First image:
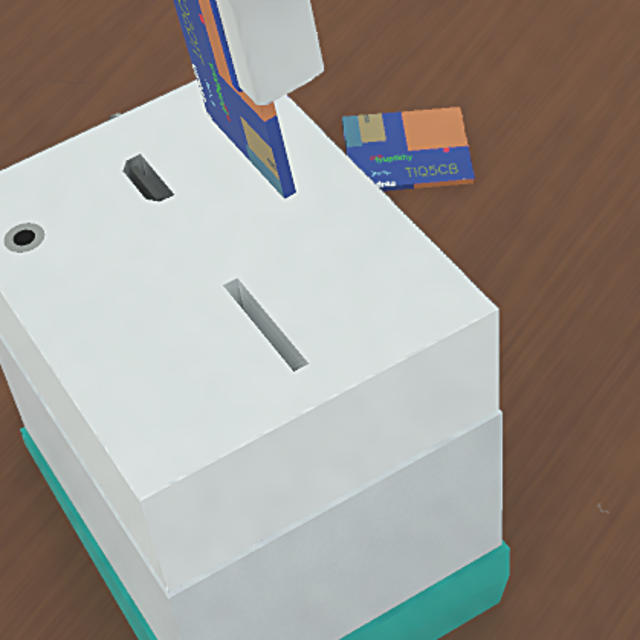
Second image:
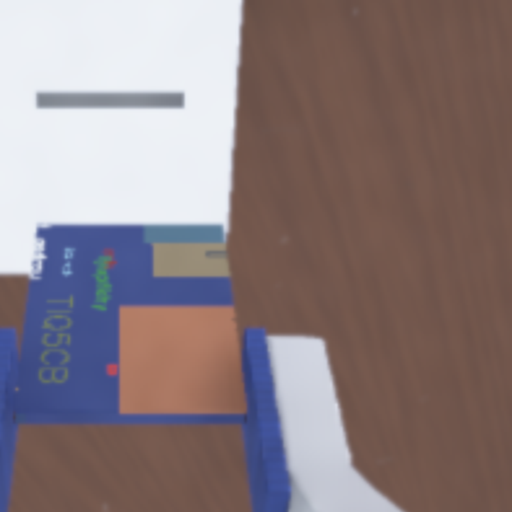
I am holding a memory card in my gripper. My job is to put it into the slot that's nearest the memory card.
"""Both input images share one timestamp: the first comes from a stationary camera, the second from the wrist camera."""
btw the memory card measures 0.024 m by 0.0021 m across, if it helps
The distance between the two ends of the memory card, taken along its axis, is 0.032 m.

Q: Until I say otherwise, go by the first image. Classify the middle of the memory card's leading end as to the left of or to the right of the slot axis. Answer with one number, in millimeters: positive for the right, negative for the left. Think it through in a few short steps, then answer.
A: Leading end at [250, 153], slot at [264, 323]
Gap along the axis ≈ 41.5 mm
Pushed straight in, it lands at [280, 331]
Its miss has a component of 14.3 px to the right
Scale that way ≈ 5.73 px/mm
Offset = 14.3 / 5.73 = 2.5 mm
Final answer: 2.5
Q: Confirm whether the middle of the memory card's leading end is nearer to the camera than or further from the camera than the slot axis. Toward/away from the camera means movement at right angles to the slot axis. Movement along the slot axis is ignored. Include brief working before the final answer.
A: The first image: leading end at [250, 153], slot at [264, 323]
The second image: leading end at [130, 228], slot at [109, 100]
Let g be the gap along the axis, d the offset away from the first image's camera, and s the offset to the right in the first image
s ≈ 2.5 mm
In the first image it looks 26.0 mm out along the axis: 0.67 g + 0.74 d - 0.01 s = 26.0
In the second image it looks 3.2 mm across the axis (right is positive): -0.94 d + 0.35 s = 3.2
Solving: g = 41.6 mm, d = -2.5 mm
Final answer: Nearer
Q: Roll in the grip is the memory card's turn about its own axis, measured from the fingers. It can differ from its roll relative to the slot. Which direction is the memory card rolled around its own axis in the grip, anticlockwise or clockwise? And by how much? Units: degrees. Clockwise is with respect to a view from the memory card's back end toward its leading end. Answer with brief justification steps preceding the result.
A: Across its leading end, its midline runs from [245, 156] to [256, 150]
Square in the fingers, that would run from [245, 156] to [256, 150]
So it's rolled about 0°
Final answer: 0°
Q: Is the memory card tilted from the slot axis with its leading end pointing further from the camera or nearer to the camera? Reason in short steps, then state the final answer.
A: If it were straight, the memory card would be seen about 49° from end-on
It's seen about 47° from end-on
Its back end leans 49 - 47 = 2° nearer to the camera, so its leading end points further from the camera
Final answer: Further
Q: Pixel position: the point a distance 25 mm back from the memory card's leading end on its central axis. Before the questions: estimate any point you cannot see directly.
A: [216, 27]
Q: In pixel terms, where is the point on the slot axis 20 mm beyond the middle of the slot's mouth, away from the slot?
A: [250, 243]
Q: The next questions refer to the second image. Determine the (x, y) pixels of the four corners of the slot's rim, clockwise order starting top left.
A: [34, 92], [184, 92], [184, 108], [35, 108]
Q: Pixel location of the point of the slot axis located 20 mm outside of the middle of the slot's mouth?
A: [107, 158]
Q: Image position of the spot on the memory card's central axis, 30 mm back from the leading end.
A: [130, 404]
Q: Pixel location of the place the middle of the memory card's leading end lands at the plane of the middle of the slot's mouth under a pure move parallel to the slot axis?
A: [129, 93]
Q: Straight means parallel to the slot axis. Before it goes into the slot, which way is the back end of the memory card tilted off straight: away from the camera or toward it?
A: The back end is tilted 5° away from the camera.
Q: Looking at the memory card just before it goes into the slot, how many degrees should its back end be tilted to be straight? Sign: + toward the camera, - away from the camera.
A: +5°
